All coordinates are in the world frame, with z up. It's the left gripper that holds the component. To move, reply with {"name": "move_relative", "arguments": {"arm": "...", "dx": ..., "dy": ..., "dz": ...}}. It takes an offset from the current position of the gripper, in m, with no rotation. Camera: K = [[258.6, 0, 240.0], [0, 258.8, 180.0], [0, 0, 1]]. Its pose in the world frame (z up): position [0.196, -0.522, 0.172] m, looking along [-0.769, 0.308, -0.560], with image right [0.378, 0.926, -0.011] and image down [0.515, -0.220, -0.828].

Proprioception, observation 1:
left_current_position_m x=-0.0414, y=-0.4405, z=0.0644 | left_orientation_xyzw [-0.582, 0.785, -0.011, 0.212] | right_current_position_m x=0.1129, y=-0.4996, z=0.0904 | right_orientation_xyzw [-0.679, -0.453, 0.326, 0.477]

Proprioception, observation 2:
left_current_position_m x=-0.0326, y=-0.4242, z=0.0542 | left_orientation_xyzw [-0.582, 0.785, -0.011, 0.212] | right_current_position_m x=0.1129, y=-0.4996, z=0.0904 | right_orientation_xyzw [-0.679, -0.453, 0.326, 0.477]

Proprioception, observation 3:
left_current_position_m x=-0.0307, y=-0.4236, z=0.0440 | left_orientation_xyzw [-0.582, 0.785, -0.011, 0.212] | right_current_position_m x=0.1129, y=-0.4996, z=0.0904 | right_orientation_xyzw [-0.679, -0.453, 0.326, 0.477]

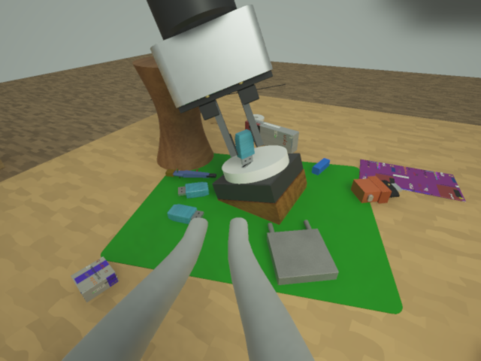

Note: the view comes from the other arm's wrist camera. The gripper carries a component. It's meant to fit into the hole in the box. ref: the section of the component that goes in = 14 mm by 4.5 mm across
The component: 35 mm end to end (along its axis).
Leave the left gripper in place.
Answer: {"name": "move_relative", "arguments": {"arm": "left", "dx": 0.0000, "dy": 0.0000, "dz": 0.0000}}
